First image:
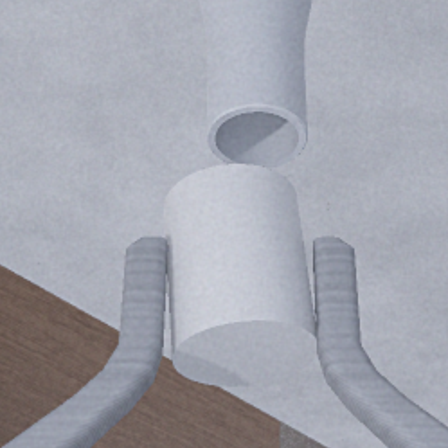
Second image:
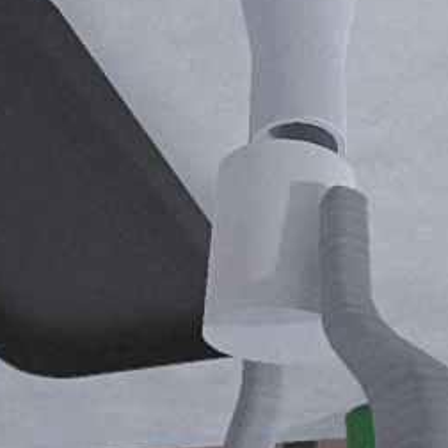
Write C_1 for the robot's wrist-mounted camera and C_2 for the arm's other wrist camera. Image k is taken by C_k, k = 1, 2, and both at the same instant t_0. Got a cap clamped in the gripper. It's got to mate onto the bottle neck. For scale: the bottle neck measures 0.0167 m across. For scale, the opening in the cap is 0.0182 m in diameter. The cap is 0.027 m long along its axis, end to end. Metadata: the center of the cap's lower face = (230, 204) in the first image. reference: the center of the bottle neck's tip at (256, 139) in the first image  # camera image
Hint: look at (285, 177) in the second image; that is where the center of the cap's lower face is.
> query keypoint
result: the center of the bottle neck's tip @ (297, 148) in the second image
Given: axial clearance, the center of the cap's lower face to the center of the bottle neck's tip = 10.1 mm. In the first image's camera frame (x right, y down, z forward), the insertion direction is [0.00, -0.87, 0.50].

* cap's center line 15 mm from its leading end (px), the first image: (238, 283)
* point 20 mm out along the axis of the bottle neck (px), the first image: (257, 242)
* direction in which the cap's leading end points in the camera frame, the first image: [-0.09, -0.86, 0.50]
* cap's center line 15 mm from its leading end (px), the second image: (281, 261)
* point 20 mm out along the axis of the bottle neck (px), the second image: (297, 248)
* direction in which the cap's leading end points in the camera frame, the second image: [0.04, -0.90, 0.43]
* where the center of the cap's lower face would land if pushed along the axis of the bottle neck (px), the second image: (286, 127)
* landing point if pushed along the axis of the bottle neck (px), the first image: (230, 154)

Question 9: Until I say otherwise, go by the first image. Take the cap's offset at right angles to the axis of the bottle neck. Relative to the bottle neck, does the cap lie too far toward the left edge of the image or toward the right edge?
It lies too far toward the left edge.

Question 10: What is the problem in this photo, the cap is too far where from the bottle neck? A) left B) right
A

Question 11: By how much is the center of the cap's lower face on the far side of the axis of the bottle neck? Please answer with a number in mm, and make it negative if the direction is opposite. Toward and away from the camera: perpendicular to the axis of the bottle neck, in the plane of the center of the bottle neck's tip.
+3.9

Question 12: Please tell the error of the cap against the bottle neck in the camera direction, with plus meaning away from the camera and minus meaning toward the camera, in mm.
+3.9 mm

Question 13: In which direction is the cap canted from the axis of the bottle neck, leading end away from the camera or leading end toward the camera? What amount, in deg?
0 deg

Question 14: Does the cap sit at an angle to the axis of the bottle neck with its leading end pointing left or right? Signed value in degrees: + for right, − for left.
-5

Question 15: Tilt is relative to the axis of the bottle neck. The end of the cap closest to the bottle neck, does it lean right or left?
It leans left.
